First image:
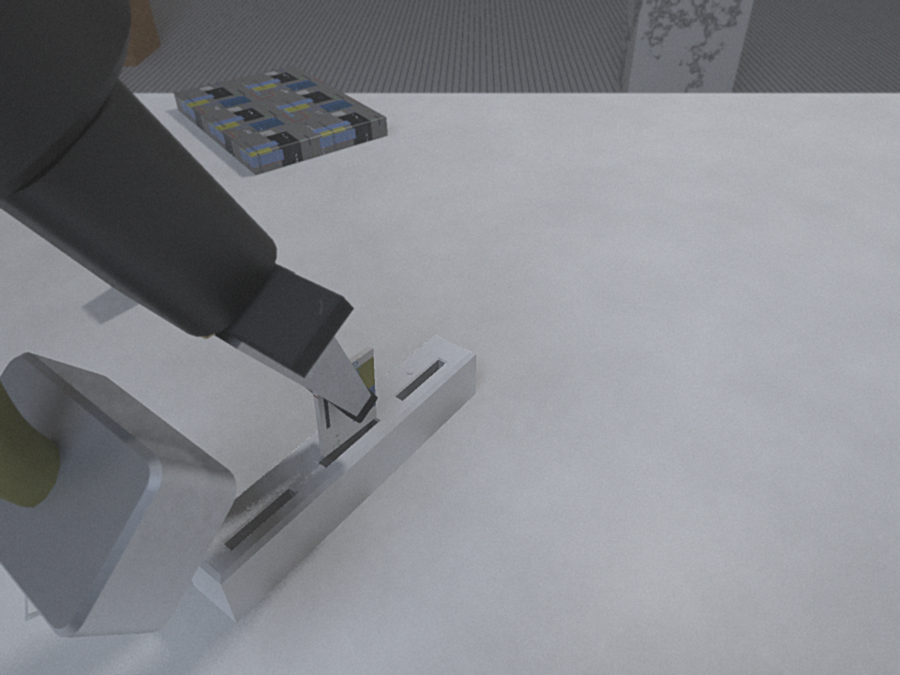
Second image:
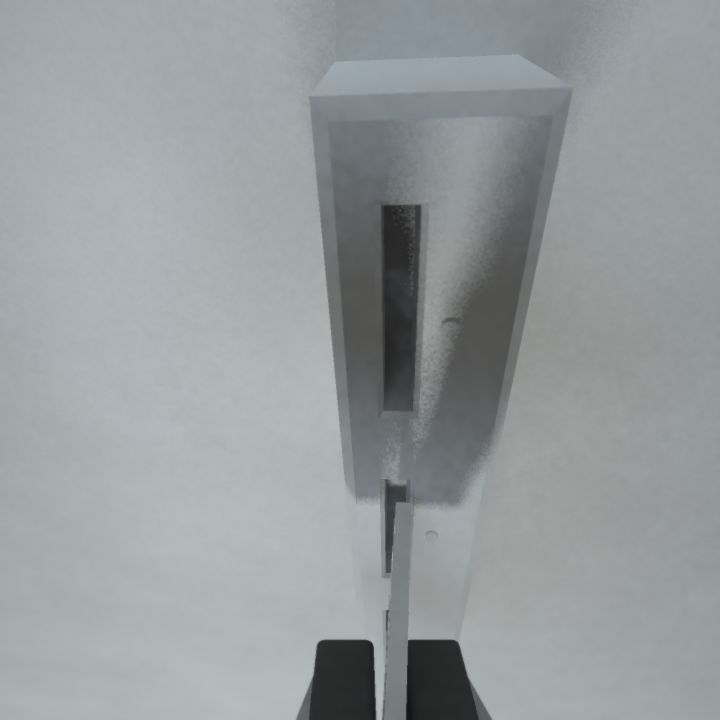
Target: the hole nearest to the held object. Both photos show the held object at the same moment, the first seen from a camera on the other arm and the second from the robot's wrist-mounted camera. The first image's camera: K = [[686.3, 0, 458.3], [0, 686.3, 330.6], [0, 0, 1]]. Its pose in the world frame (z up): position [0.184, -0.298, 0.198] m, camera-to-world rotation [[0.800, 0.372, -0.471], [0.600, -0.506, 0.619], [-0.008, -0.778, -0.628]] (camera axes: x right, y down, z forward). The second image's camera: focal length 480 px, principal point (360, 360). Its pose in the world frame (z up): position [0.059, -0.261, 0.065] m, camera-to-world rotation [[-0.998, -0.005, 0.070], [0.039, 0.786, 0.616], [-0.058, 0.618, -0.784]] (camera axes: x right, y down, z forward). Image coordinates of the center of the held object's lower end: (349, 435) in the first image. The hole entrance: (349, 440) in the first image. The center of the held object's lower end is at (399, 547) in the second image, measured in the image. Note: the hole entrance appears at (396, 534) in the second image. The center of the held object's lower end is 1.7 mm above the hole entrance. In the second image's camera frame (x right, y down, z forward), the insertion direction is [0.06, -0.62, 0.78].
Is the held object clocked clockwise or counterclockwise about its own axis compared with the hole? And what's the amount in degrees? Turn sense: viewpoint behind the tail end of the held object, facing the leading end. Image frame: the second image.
Clockwise, 2°
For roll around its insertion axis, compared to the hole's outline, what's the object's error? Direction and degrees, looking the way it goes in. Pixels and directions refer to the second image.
Clockwise 2°
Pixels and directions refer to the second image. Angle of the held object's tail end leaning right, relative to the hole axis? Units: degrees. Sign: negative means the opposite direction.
-3
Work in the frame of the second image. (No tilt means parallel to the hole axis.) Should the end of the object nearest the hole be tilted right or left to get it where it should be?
left
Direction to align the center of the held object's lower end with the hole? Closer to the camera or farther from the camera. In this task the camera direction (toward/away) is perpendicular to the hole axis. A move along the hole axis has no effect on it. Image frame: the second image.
Closer
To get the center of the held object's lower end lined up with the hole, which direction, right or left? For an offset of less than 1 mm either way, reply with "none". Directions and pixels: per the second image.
none
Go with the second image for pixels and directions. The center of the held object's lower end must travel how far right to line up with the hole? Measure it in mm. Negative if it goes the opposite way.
-0.4
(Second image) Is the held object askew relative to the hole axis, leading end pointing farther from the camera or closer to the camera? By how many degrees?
Closer, 1°
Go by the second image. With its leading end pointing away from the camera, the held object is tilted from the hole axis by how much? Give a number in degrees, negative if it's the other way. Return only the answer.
-1
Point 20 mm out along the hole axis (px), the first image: (342, 398)
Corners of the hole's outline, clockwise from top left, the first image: (318, 461), (370, 416), (378, 420), (326, 466)
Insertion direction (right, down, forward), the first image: [0.01, 0.78, 0.63]
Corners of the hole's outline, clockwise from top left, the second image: (384, 482), (410, 482), (406, 577), (385, 576)
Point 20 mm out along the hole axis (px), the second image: (397, 683)
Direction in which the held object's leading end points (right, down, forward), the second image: [0.10, -0.64, 0.77]
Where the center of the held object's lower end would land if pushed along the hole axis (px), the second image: (399, 537)
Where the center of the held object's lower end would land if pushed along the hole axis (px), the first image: (349, 438)
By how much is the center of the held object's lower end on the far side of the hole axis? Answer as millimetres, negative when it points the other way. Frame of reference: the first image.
0.8
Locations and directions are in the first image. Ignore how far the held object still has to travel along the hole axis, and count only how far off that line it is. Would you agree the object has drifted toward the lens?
No
